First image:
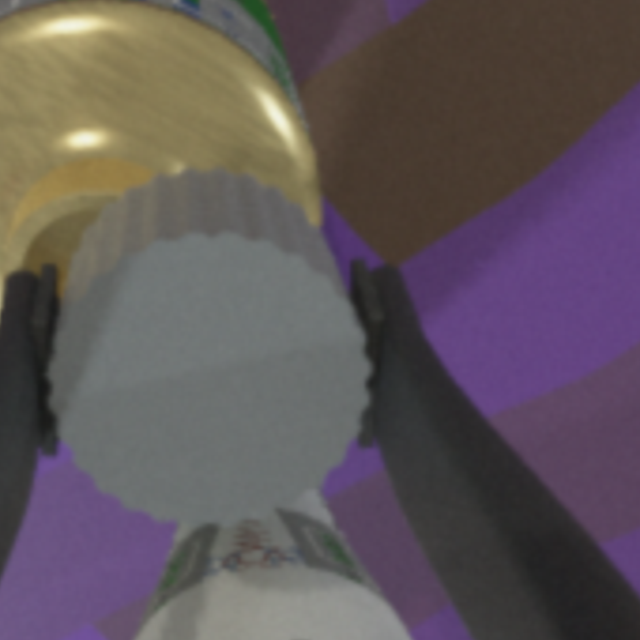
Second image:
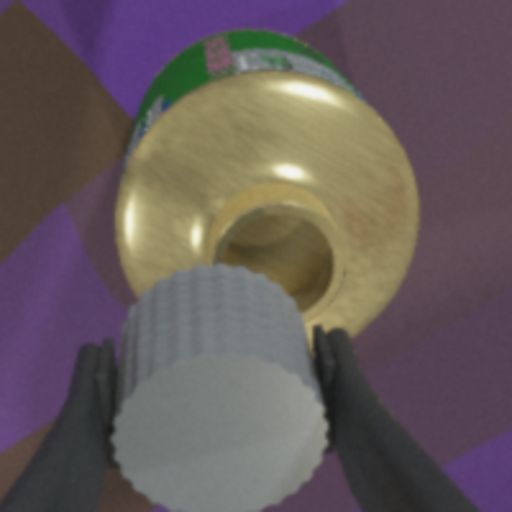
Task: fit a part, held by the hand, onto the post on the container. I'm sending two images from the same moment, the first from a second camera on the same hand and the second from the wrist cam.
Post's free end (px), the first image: (100, 282)
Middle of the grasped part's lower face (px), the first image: (203, 300)
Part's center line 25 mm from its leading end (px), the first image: (210, 376)
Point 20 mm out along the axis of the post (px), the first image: (94, 350)
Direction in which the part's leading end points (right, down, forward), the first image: [-0.08, -0.37, 0.93]
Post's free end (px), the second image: (278, 268)
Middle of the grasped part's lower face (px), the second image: (214, 346)
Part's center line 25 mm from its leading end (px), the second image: (220, 430)
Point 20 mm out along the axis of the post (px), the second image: (289, 308)
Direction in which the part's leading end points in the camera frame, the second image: [-0.09, -0.60, 0.80]
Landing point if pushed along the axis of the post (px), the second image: (211, 303)
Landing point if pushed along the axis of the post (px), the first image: (199, 236)
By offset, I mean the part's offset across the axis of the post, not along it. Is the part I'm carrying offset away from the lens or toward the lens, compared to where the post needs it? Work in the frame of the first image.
It's offset toward the lens.
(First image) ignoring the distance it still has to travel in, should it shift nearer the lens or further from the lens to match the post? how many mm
further from the lens, 7.5 mm
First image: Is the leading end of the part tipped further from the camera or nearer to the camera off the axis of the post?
Further
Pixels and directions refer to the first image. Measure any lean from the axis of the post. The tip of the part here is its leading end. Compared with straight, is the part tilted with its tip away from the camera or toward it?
It's tilted with its tip away from the camera.
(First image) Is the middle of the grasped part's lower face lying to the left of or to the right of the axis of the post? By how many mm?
Right, 14.0 mm
